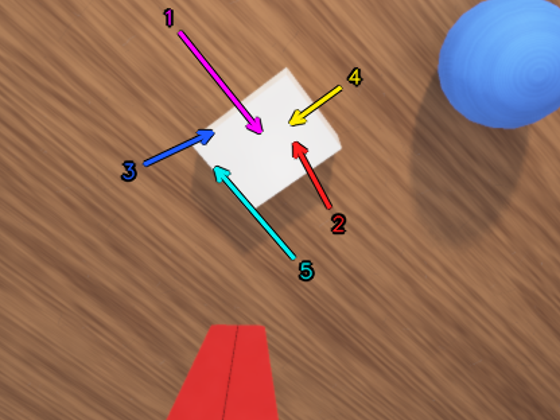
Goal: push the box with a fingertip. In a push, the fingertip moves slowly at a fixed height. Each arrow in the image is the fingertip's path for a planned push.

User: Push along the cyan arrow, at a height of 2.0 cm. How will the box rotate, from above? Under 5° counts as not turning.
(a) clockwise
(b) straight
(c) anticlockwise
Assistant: a
